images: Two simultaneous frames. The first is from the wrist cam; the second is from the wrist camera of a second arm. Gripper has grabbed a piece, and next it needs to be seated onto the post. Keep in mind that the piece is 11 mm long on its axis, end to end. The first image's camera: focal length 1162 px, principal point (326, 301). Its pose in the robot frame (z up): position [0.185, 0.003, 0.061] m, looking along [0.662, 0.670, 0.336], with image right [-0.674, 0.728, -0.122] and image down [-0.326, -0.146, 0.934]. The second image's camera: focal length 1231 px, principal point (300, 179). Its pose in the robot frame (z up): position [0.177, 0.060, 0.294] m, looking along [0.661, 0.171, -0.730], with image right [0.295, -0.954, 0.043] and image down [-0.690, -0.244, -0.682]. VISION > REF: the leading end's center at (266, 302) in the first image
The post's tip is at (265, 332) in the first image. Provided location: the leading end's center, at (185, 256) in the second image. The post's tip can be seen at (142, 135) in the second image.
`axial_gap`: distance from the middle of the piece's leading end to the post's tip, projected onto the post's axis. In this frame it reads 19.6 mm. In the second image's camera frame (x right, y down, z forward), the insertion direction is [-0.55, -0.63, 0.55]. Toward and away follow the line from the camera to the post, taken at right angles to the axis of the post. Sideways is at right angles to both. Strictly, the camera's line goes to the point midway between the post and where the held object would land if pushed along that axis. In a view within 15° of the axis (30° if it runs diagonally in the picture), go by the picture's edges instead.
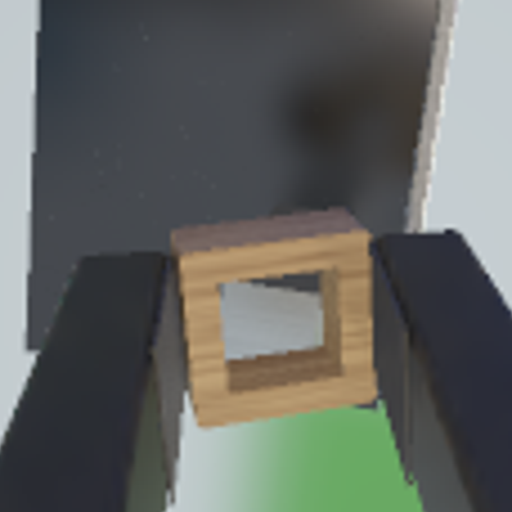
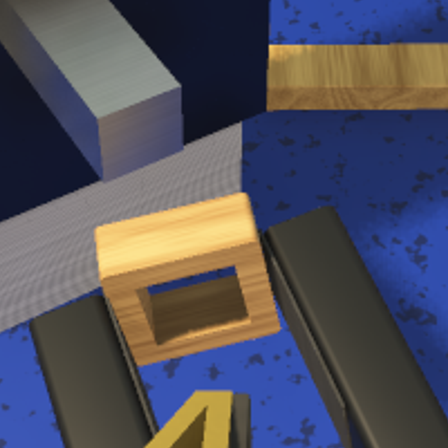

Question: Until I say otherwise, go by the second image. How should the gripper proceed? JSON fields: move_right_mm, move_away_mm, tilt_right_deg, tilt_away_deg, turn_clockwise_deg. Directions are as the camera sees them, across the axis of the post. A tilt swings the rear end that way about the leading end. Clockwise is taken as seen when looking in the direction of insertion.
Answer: {"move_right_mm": 7.0, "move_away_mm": -10.8, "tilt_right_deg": 20, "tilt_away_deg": 9, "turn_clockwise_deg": 10}
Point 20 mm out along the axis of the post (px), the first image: (242, 377)
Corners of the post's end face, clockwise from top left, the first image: (223, 279), (319, 294), (307, 384), (214, 369)
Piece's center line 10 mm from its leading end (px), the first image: (280, 327)
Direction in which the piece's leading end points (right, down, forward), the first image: [-0.24, -0.36, 0.90]
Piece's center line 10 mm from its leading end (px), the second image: (193, 299)
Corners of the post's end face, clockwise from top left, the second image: (97, 118), (180, 85), (183, 150), (104, 183)
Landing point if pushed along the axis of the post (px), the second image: (134, 187)
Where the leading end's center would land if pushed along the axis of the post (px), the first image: (287, 265)
